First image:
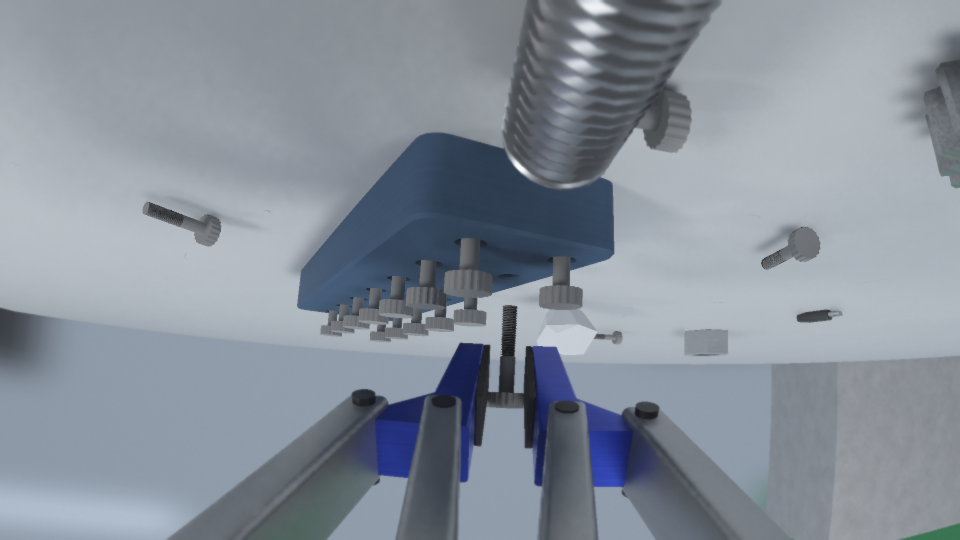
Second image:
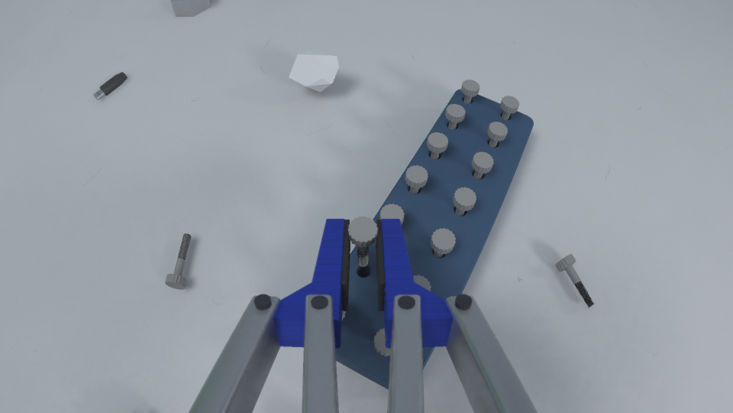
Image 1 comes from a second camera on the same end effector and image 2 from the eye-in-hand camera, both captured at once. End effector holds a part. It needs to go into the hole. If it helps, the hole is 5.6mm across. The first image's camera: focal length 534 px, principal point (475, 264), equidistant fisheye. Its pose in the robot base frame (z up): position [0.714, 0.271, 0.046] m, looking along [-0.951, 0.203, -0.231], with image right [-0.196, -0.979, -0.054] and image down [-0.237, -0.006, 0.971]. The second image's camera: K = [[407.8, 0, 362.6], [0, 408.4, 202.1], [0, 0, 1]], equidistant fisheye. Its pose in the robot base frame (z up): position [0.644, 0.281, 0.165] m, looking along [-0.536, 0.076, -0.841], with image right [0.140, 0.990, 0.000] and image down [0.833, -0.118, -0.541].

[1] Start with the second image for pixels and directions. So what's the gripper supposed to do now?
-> It's lined up and straight, so push it straight in.
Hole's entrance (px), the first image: (510, 276)
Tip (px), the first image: (510, 306)
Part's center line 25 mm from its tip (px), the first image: (505, 404)
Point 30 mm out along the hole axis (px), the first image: (505, 393)
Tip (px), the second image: (362, 262)
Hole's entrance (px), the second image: (363, 270)
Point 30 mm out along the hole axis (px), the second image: (363, 234)
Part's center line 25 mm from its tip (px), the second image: (362, 230)
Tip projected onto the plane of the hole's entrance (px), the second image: (362, 270)
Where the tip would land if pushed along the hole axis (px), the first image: (511, 277)
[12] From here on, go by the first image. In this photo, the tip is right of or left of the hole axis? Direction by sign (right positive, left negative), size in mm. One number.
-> 0
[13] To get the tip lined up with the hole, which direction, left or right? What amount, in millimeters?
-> 0 mm
